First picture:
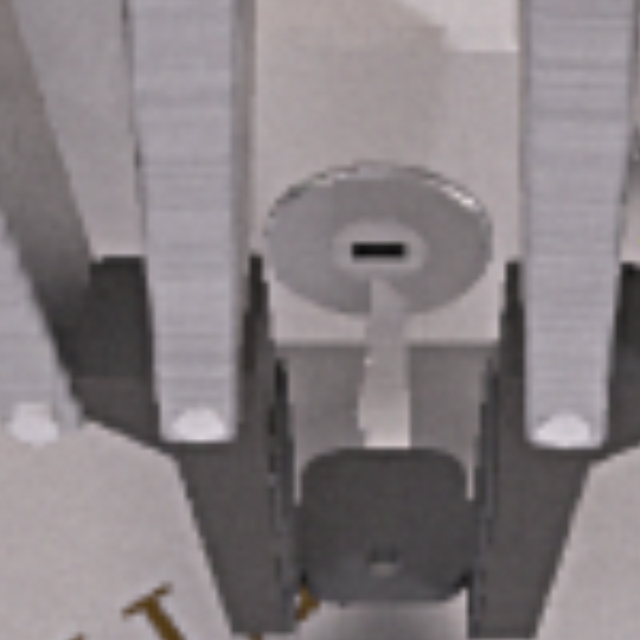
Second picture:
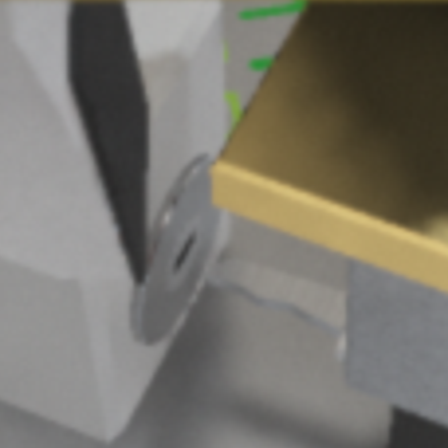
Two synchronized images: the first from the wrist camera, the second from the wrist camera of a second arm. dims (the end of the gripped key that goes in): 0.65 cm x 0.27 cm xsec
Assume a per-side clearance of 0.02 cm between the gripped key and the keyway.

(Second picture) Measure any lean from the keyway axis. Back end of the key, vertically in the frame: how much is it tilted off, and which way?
3°, up
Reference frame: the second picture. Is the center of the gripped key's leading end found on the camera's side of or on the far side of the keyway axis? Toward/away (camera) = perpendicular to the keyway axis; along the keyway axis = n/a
far side
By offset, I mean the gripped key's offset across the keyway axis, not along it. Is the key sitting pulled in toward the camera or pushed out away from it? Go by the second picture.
Pushed out away from the camera, 3.0 mm.
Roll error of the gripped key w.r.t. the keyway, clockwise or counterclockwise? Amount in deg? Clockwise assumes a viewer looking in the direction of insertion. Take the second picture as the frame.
Can't tell exactly from this view: probably between 17 degrees clockwise and 23 degrees counterclockwise. A closer look or another angle would help.
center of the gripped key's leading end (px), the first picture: [379, 289]
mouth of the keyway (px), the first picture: [378, 250]
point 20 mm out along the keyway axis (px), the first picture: [374, 369]
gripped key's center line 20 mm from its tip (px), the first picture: [382, 407]
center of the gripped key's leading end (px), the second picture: [209, 273]
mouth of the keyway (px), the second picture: [184, 253]
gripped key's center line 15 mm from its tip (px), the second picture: [301, 302]
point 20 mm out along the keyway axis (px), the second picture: [305, 298]
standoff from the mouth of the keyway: 4.1 mm
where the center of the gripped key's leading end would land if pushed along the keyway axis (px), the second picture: [185, 264]
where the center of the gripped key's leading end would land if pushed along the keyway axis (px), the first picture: [380, 266]
